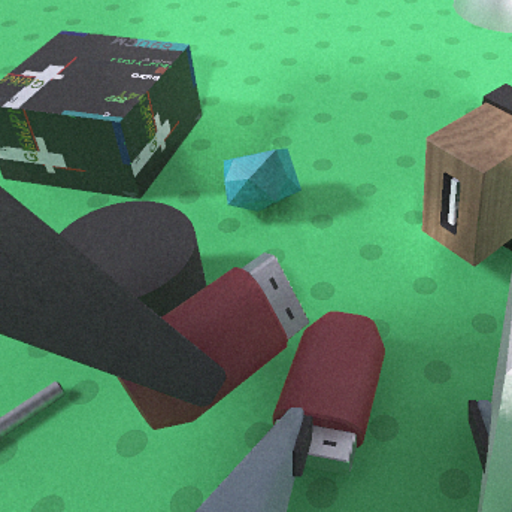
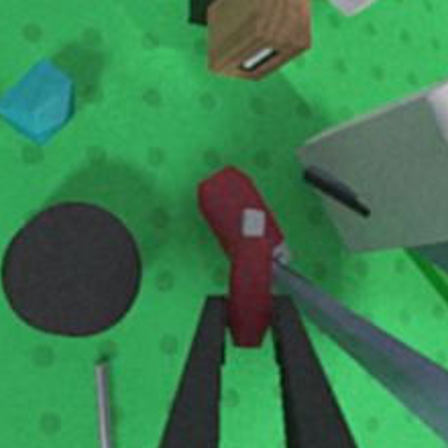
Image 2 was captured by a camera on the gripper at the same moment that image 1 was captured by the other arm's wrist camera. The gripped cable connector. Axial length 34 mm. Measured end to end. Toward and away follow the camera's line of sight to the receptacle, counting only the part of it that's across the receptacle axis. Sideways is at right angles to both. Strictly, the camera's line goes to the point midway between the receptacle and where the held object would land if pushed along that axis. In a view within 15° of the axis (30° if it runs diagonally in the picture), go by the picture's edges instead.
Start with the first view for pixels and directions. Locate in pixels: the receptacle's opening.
(449, 204)
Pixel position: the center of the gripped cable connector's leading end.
(287, 287)
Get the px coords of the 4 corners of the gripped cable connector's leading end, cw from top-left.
(263, 251), (275, 254), (311, 323), (298, 317)
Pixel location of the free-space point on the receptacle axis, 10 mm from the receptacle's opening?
(419, 224)
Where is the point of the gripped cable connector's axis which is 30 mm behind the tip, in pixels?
(153, 387)
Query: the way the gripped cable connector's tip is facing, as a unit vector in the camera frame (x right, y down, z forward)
[0.71, -0.49, 0.50]
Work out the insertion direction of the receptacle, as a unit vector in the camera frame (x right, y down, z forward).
[0.72, -0.41, 0.56]
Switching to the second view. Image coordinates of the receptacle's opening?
(257, 60)
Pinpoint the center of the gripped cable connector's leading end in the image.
(252, 213)
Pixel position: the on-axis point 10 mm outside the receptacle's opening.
(258, 94)
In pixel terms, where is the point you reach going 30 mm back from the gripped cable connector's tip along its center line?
(247, 331)
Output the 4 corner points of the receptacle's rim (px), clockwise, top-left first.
(235, 69), (264, 48), (281, 52), (251, 72)
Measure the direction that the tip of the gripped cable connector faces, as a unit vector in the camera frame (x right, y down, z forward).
[0.04, -1.00, 0.03]
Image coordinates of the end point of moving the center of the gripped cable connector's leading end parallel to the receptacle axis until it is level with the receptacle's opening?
(251, 55)
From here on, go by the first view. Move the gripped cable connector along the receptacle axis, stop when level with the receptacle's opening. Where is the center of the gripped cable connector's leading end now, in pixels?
(439, 188)
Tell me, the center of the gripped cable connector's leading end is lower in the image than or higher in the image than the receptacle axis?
Higher
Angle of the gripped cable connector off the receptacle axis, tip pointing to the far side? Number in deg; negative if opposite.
-4
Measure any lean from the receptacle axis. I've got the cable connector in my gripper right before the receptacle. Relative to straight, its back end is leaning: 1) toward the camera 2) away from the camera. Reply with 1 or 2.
2
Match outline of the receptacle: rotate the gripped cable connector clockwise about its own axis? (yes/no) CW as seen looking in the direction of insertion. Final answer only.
Yes
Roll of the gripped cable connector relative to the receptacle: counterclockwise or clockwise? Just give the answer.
Counterclockwise
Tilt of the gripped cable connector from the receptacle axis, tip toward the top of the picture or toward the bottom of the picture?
Up
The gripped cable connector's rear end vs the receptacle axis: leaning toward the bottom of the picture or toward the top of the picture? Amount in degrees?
Down, 3 degrees
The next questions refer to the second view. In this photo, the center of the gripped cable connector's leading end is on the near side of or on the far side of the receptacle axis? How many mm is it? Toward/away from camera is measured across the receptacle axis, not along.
Near side, 4 mm
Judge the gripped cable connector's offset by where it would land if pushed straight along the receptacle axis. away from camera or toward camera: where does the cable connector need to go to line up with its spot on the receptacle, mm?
away from camera, 4 mm
